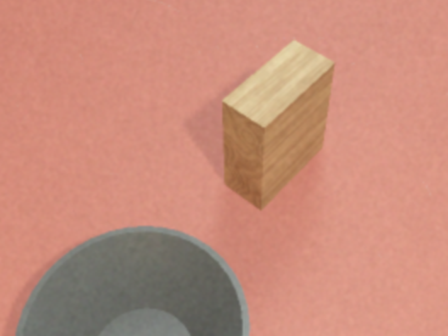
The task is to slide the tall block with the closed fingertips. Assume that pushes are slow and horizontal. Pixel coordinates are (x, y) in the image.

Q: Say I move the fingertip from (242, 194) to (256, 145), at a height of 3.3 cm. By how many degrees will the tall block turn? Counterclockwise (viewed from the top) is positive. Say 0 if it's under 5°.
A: -24
